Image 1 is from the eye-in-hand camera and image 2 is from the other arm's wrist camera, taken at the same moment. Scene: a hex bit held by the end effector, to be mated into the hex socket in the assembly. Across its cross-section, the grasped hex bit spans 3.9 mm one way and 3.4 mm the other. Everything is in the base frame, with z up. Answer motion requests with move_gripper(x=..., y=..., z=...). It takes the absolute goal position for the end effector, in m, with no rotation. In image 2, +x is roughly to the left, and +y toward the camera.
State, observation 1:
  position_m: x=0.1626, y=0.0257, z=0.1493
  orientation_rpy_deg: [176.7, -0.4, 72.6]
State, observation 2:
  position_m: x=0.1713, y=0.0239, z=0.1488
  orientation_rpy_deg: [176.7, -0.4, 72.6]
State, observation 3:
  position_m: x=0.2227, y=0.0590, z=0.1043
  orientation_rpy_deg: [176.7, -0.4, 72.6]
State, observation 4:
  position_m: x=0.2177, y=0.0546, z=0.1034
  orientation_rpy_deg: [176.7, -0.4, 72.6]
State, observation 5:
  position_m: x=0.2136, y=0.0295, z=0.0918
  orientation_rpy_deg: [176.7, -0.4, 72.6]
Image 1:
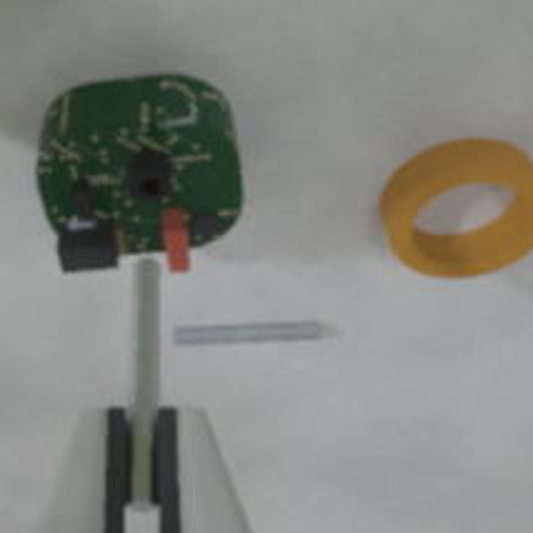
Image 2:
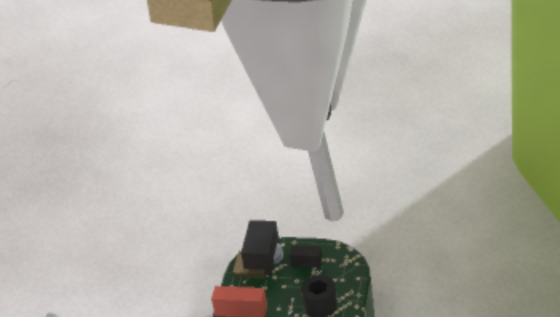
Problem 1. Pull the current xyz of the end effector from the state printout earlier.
x=0.2136, y=0.0295, z=0.0918

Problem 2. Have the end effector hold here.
move_gripper(x=0.2136, y=0.0295, z=0.0918)

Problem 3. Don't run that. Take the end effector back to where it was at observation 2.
move_gripper(x=0.1713, y=0.0239, z=0.1488)
